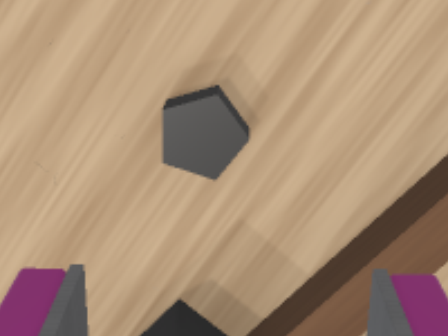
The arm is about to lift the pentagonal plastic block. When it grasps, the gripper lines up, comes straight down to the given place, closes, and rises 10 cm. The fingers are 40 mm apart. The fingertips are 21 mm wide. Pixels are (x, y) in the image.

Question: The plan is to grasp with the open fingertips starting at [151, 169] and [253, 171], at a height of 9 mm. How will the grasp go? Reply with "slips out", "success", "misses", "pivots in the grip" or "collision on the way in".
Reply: success
